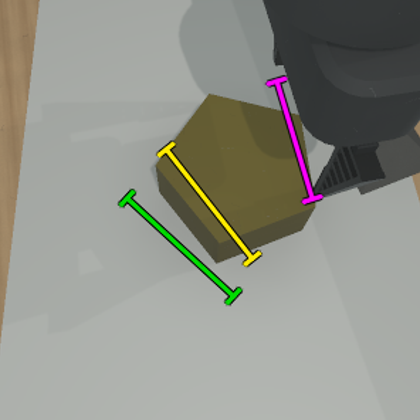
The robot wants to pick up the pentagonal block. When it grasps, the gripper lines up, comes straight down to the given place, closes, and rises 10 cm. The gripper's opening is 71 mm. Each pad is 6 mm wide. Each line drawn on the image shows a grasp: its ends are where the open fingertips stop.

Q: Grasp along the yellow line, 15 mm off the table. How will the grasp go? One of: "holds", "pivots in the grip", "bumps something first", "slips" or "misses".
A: holds
